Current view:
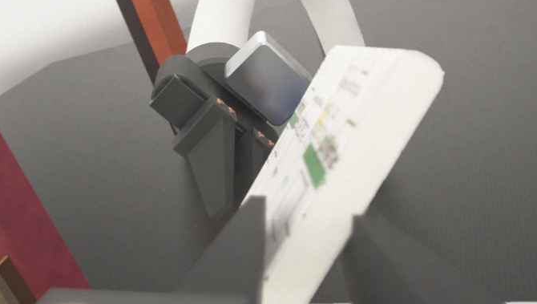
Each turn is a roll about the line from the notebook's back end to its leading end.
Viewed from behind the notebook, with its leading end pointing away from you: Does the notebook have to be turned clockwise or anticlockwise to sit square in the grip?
Anticlockwise

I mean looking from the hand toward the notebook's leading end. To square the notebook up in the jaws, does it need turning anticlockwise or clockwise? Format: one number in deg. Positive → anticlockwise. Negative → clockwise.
28
